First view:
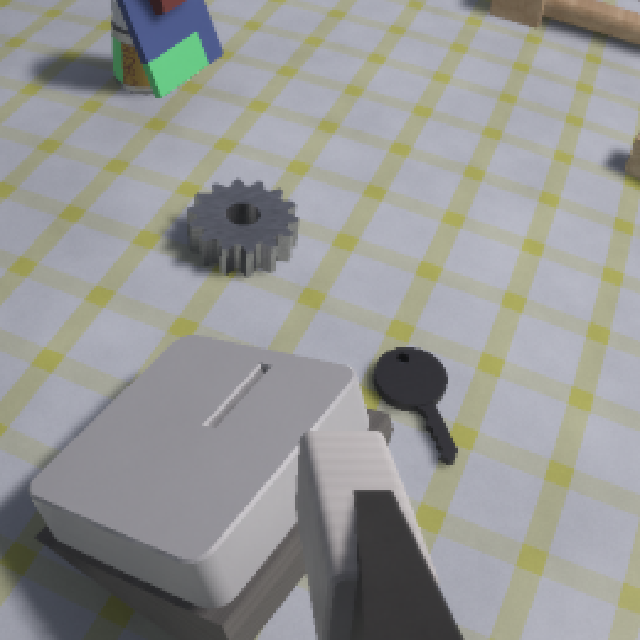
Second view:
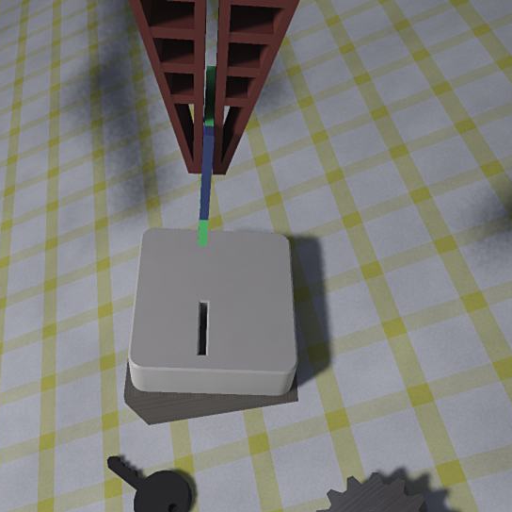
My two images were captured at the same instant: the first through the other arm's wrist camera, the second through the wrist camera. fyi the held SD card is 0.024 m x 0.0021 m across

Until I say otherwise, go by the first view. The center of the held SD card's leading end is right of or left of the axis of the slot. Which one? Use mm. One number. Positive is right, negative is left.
16.1
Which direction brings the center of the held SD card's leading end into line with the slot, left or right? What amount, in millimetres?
Left, 16.1 mm
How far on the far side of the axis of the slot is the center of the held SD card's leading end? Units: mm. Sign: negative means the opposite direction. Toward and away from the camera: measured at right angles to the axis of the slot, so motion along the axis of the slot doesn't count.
13.1
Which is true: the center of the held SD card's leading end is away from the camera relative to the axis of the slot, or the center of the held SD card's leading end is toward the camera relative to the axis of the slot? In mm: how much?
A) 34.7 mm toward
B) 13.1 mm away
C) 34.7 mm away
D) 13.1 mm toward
B
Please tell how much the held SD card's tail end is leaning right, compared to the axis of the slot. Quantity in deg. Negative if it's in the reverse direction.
-1
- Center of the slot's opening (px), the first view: (238, 394)
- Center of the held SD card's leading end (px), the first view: (190, 75)
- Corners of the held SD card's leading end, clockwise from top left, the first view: (155, 98), (217, 55), (224, 54), (162, 98)
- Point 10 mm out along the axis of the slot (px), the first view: (226, 365)
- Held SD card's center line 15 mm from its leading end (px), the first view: (168, 17)
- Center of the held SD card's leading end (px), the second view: (203, 210)
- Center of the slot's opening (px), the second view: (203, 327)
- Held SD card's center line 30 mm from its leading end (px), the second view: (209, 107)
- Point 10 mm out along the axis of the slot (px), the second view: (203, 311)
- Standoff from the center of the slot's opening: 80.8 mm
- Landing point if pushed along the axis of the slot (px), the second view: (198, 372)
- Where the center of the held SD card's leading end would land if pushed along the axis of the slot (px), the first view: (285, 347)
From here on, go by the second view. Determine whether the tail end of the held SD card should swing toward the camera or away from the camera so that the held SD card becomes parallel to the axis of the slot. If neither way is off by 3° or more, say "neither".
neither
